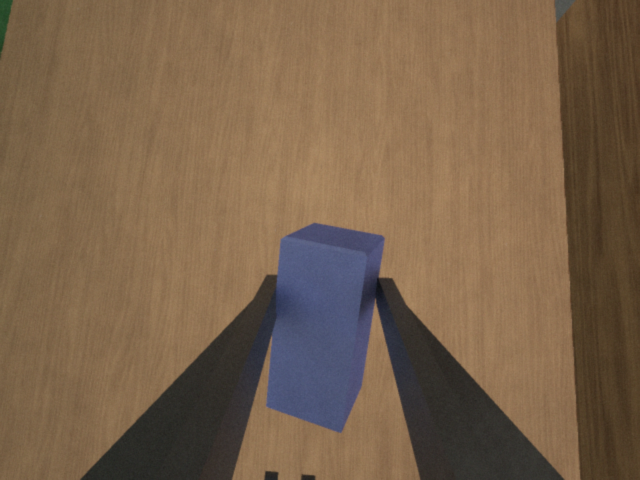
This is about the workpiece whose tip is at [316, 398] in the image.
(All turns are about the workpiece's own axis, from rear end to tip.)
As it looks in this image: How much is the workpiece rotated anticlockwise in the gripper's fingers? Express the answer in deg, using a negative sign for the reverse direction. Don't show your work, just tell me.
-18

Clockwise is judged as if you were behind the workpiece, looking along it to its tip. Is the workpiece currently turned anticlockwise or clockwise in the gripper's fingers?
Clockwise
